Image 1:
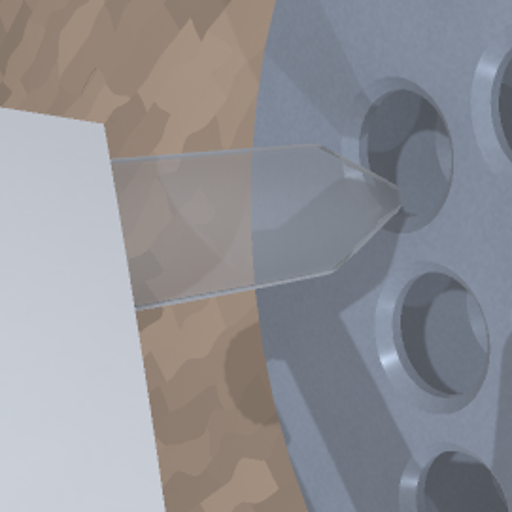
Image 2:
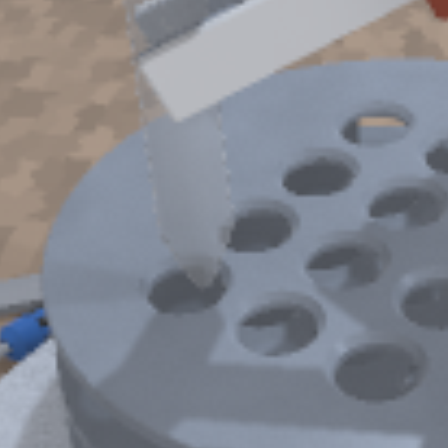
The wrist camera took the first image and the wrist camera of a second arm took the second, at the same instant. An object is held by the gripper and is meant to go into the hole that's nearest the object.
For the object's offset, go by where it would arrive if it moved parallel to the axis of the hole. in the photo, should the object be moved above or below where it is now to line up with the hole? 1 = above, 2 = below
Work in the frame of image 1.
1
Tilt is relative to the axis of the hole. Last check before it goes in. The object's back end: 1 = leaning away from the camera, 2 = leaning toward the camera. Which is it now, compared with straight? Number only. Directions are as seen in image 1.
2
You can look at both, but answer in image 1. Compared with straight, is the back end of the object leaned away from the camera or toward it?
Toward the camera
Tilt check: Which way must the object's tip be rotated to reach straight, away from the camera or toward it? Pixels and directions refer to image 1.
The tip must be rotated 2° toward the camera.
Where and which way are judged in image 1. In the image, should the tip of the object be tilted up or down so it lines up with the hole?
up
